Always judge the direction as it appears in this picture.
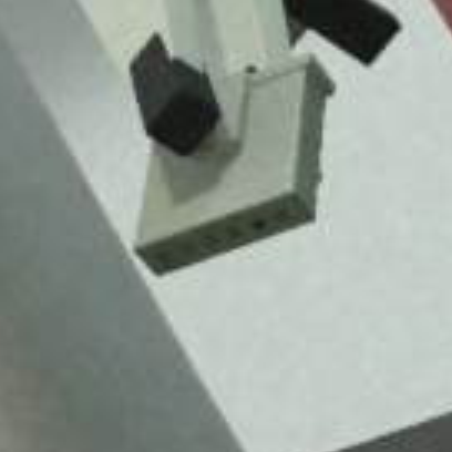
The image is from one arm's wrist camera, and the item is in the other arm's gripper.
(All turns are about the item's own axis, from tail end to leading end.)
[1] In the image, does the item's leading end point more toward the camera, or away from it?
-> Toward
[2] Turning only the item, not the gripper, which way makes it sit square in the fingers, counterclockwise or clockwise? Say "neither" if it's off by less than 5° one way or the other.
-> Counterclockwise
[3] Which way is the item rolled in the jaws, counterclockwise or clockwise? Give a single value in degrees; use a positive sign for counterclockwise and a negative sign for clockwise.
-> -20
